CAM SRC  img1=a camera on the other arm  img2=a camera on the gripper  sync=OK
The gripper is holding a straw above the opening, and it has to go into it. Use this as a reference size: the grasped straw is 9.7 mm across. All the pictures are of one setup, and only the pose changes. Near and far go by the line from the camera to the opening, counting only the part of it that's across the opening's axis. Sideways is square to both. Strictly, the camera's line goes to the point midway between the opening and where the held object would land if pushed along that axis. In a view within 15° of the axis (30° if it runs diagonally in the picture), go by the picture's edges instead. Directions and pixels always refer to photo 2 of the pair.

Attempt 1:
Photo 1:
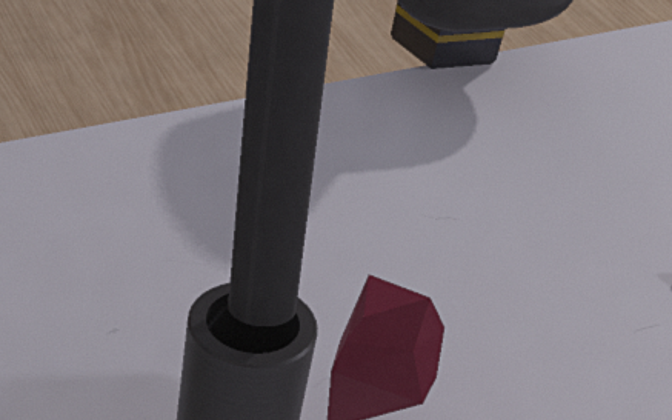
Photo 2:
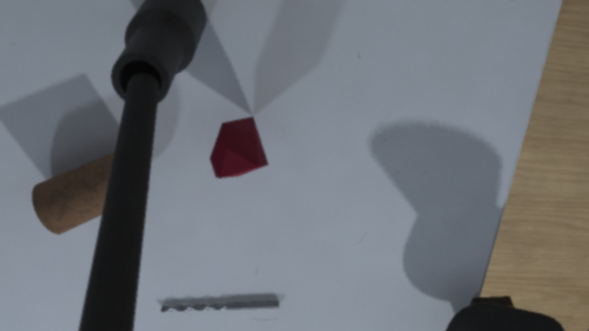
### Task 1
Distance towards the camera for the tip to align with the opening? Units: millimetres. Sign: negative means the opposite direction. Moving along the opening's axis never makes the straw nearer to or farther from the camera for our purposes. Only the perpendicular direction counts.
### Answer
1
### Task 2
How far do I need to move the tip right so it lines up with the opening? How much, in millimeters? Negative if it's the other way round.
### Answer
-2
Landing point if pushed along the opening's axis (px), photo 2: [144, 86]
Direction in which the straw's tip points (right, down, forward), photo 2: [-0.13, -0.52, 0.85]

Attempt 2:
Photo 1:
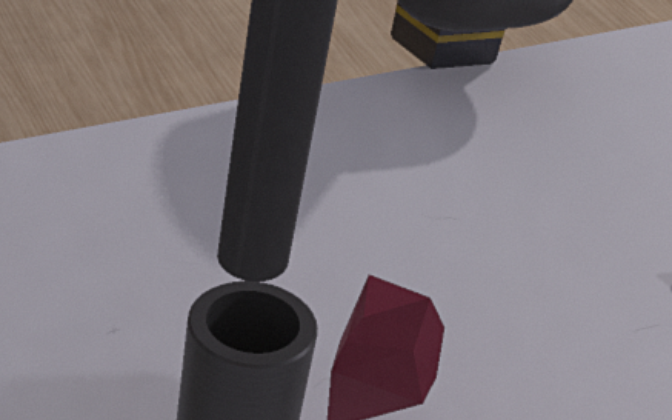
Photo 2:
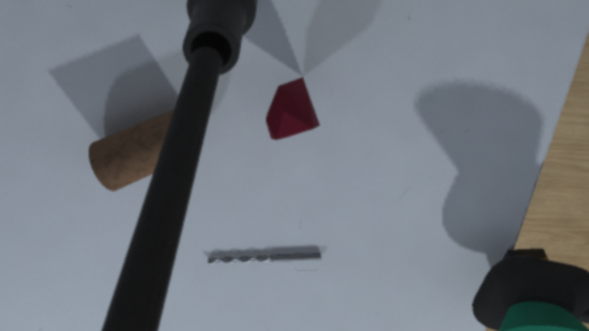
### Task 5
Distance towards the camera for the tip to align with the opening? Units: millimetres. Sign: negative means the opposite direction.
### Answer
-2
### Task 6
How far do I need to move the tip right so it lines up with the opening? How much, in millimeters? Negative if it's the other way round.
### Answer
1
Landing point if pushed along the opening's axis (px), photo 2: [210, 45]
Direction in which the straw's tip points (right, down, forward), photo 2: [0.01, -0.57, 0.82]
